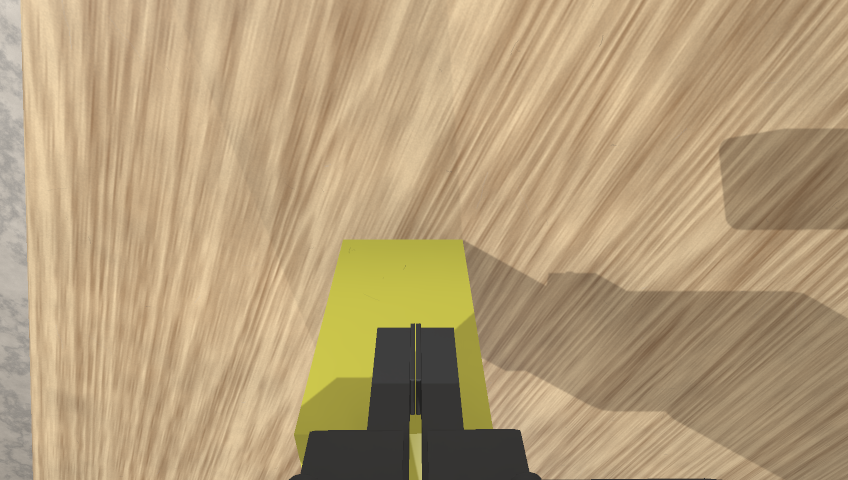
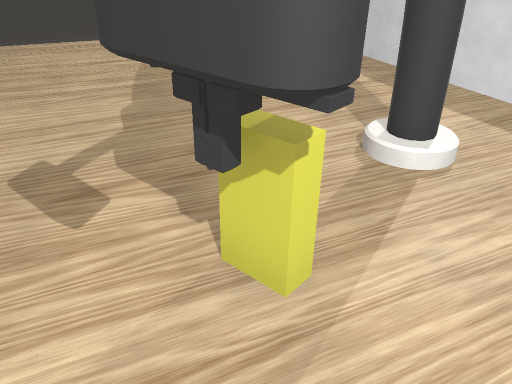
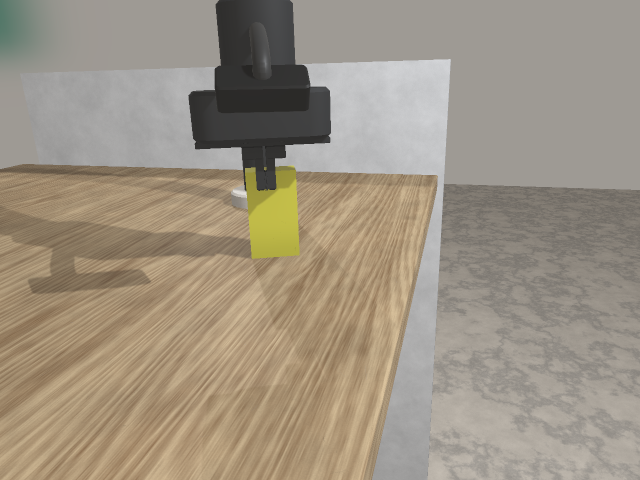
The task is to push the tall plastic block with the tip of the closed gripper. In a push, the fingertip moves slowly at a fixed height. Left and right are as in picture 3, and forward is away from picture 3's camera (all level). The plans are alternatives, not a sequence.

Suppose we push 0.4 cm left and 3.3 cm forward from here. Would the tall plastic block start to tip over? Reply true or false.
true

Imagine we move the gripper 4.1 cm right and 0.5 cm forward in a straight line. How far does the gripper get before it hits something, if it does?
All the way

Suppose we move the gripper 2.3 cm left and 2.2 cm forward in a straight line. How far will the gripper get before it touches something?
About 1.9 cm

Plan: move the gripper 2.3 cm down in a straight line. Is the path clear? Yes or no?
Yes
